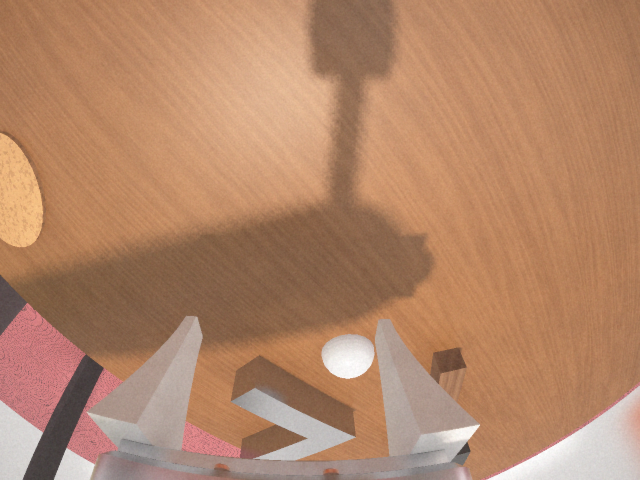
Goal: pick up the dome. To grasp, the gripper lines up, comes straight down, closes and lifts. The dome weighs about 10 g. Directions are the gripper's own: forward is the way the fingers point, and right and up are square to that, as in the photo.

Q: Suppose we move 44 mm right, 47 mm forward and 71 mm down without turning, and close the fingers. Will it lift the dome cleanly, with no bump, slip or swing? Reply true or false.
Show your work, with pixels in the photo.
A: Open fingertips: (294, 352) and (411, 349)
Their height above the table: 5 mm
Way in: clear.
The fingers overlap it by 15 mm from their tips.
Width at the pads: 38 mm
Once gripped, the pads press on it about 15° from head-on.
Weight: about 10 g
Center of mass: (348, 359), 7 mm horizontally from the middle of where it's gripped
The pads can hold that.
Answer: true

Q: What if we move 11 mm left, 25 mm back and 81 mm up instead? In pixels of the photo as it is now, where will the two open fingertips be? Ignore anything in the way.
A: (107, 189) and (386, 186)

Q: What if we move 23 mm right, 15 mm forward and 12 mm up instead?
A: (247, 290) and (418, 290)

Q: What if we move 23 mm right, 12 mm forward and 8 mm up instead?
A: (245, 300) and (417, 299)
